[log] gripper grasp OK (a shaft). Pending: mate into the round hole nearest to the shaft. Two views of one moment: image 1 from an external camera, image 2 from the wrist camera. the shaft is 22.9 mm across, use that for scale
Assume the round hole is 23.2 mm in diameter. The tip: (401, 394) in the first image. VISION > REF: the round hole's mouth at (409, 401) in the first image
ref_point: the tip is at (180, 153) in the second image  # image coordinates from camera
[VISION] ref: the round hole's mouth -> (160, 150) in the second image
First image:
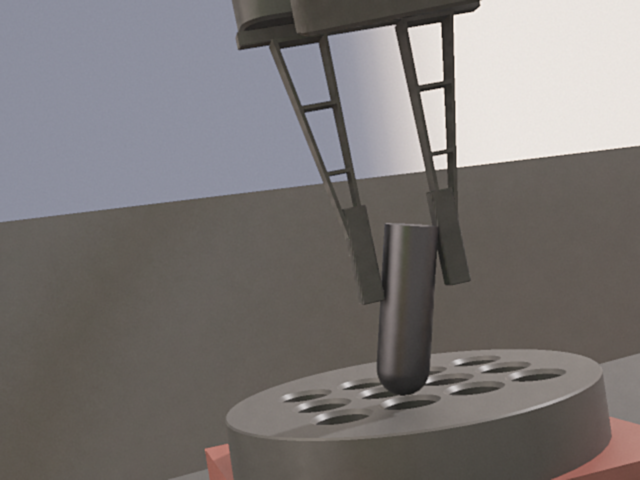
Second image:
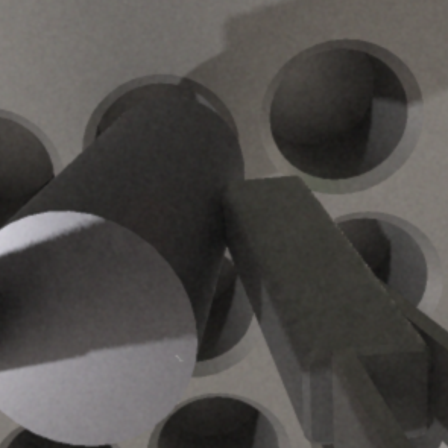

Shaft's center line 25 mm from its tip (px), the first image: (404, 336)
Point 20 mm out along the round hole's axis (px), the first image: (402, 355)
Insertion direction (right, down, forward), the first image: [0.15, 0.99, 0.00]
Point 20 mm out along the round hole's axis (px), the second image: (165, 189)
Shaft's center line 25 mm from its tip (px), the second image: (156, 192)
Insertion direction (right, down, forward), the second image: [0.07, -0.26, 0.96]
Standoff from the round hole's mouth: 3.8 mm
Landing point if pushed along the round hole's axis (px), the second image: (178, 146)
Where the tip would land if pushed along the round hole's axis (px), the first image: (402, 403)

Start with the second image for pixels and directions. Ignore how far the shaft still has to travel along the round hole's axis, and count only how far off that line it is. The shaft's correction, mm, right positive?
-3.2 mm

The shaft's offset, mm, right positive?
3.2 mm

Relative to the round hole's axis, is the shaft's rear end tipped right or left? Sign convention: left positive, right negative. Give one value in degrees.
10.4

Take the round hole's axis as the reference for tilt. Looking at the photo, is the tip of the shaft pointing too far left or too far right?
It's pointing too far right.

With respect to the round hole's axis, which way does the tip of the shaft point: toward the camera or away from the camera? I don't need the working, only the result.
Away

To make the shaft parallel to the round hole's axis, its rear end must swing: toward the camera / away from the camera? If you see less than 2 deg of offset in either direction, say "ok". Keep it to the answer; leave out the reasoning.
Away
